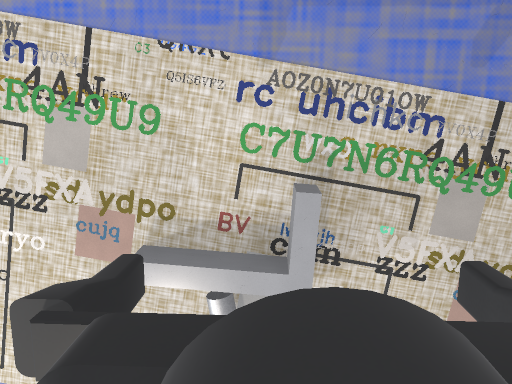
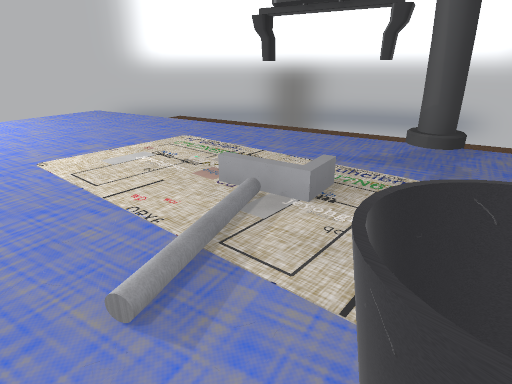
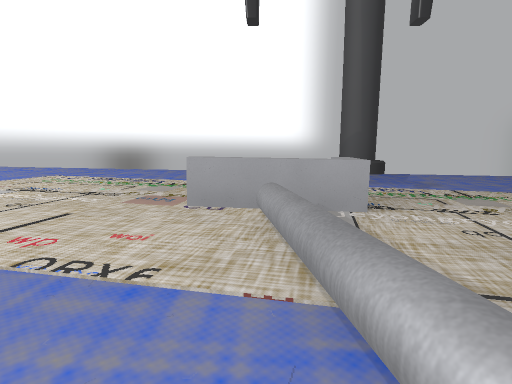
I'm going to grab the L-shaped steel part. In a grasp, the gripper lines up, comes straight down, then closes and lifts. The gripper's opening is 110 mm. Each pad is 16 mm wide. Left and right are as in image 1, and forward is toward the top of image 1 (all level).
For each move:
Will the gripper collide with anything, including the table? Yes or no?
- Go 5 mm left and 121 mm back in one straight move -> No
